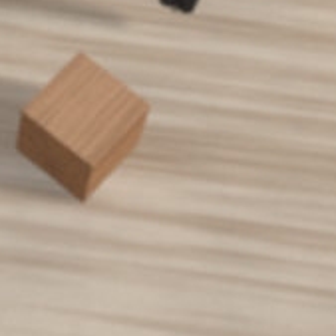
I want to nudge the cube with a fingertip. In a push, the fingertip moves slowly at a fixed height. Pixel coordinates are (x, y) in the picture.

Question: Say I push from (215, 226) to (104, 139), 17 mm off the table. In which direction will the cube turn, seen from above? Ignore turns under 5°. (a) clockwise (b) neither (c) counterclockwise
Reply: b
